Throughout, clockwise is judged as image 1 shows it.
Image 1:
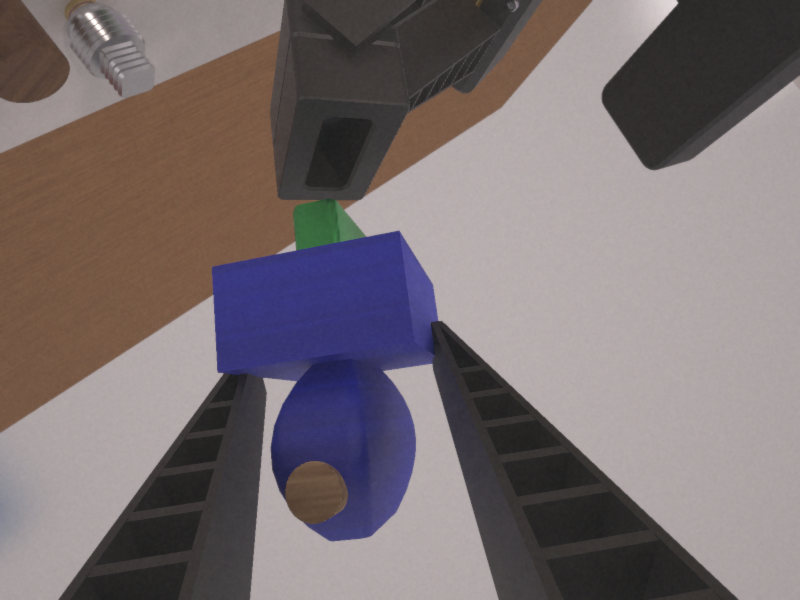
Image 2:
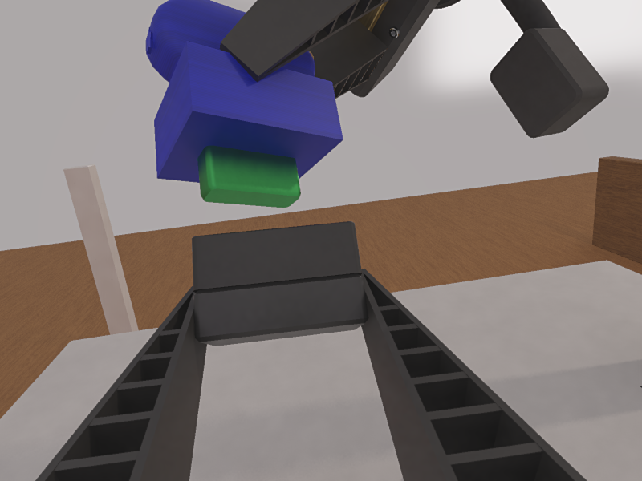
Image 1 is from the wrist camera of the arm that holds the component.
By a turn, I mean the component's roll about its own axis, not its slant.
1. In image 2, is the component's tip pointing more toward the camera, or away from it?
toward
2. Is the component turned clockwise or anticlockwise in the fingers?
anticlockwise
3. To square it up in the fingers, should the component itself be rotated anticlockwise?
no
